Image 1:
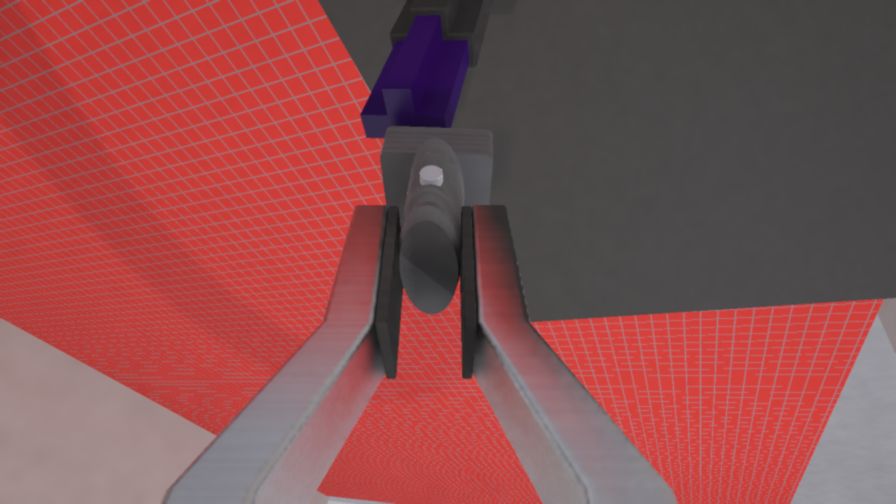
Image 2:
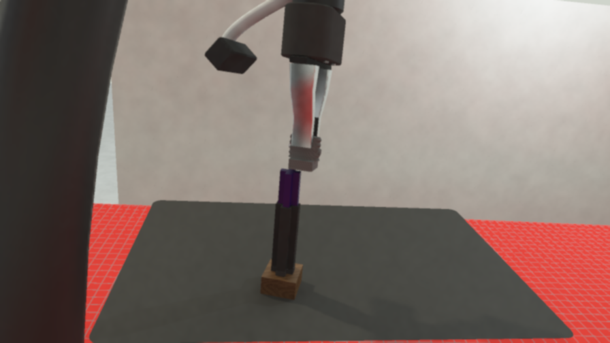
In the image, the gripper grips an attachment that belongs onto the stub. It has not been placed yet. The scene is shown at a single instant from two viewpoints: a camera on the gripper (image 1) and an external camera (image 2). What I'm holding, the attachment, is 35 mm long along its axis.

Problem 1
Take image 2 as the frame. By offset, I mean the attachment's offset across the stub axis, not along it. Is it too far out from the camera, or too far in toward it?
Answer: Too far out from the camera, 6 mm.

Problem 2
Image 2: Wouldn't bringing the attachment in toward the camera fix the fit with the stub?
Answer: Yes

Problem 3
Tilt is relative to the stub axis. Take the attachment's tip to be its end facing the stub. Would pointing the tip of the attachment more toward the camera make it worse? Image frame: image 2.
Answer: Yes

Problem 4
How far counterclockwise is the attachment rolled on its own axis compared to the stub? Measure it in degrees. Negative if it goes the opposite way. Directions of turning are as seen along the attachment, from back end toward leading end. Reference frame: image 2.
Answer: -5
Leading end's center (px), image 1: [439, 169]
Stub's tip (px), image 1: [403, 127]
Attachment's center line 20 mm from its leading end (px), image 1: [434, 223]
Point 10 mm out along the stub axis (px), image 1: [394, 153]
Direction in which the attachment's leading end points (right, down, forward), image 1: [0.06, -0.75, 0.66]
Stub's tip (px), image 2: [290, 170]
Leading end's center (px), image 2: [303, 168]
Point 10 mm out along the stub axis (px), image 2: [291, 161]
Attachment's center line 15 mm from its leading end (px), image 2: [304, 154]
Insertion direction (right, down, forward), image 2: [-0.09, 0.94, 0.34]
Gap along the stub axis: 2 mm
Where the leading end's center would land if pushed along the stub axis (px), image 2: [302, 169]
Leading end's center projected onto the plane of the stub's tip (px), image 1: [441, 164]
